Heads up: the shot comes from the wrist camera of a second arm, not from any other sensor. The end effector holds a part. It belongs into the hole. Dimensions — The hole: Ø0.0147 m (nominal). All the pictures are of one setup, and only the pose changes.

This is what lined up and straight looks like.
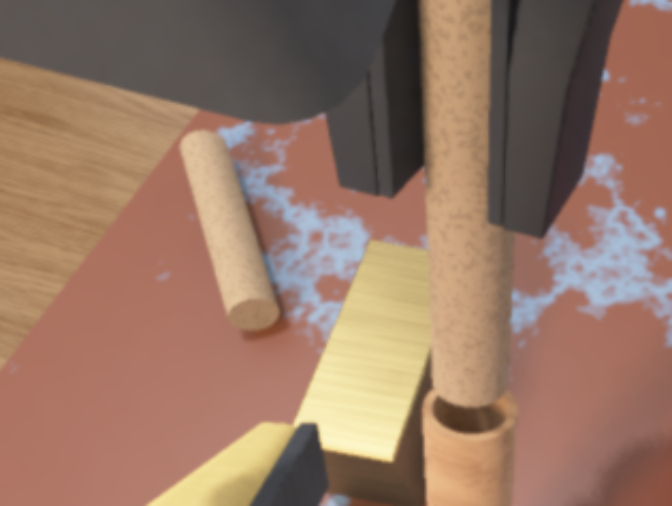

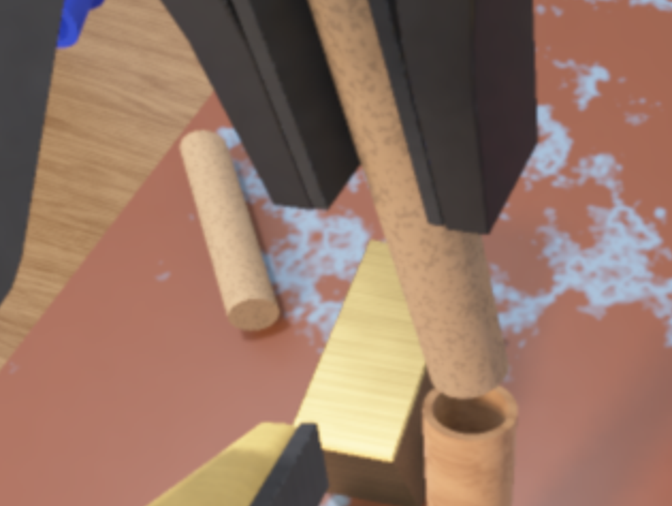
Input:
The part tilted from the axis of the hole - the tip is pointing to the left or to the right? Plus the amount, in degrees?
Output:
Right, 11°

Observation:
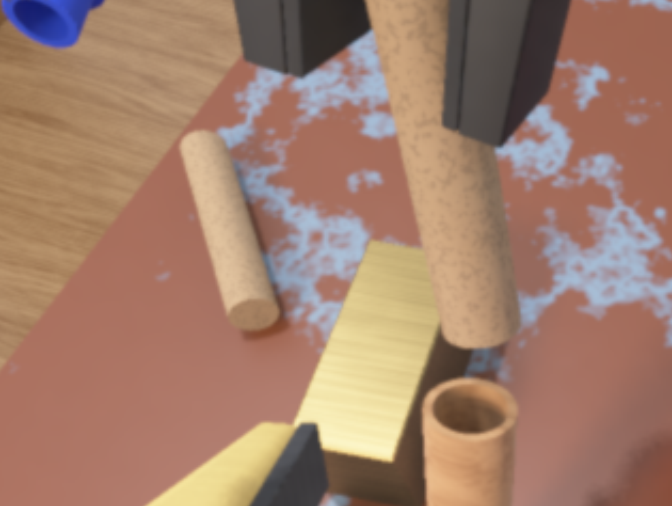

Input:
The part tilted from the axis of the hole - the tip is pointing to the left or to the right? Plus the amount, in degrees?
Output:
Right, 10°

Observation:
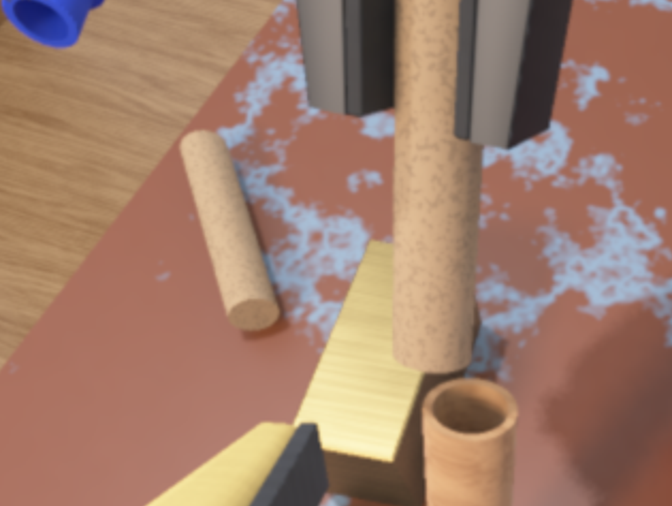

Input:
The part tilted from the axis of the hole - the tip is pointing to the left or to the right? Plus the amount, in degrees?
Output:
Left, 3°

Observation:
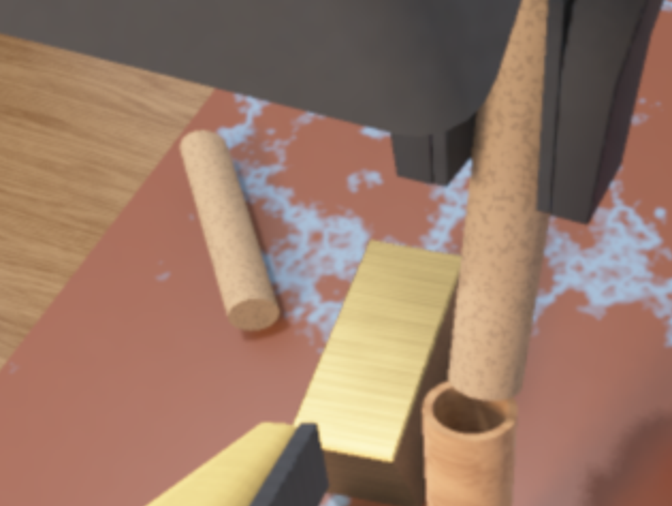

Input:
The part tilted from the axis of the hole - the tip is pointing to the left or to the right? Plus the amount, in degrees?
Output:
Left, 6°

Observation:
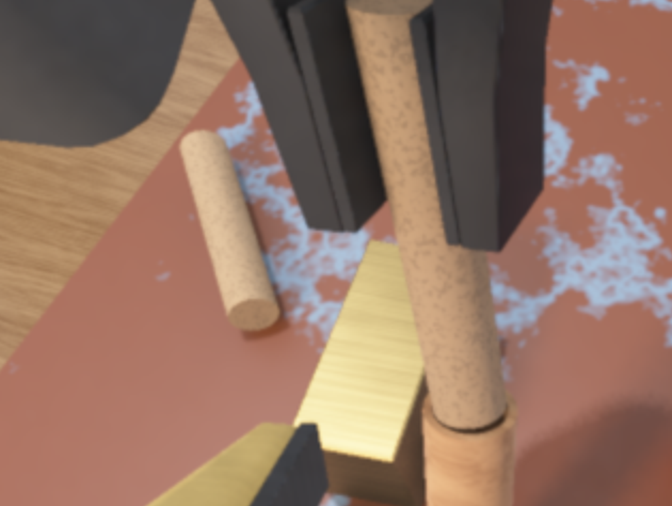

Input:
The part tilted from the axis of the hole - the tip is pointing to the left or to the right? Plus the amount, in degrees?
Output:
Right, 8°

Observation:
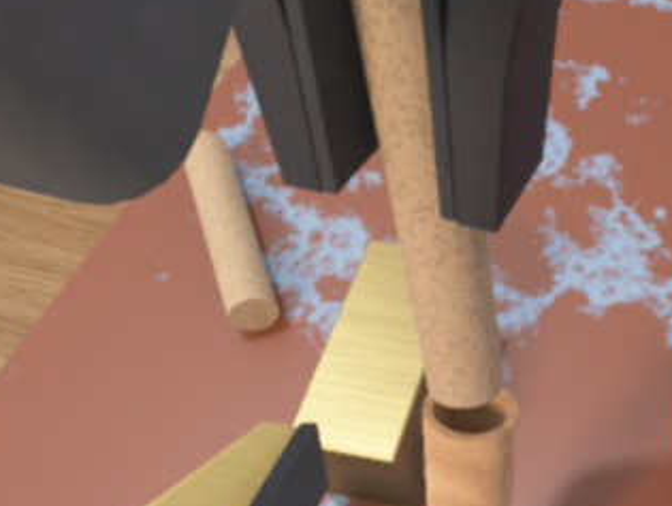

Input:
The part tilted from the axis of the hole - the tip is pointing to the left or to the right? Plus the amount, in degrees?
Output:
Right, 7°

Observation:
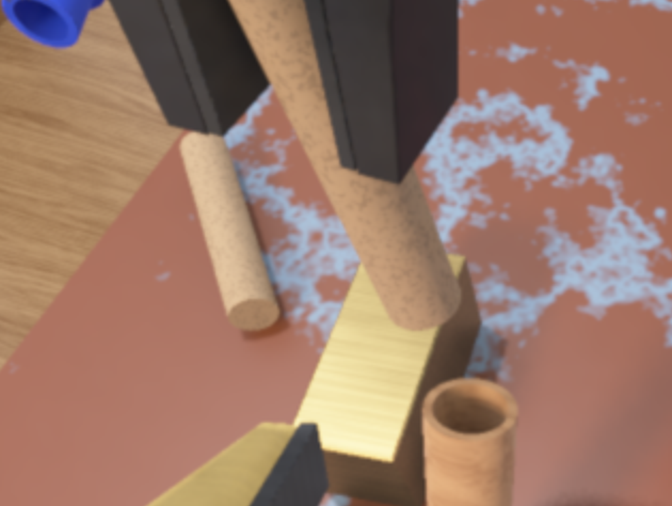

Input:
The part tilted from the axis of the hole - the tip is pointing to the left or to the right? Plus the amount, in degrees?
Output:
Right, 15°
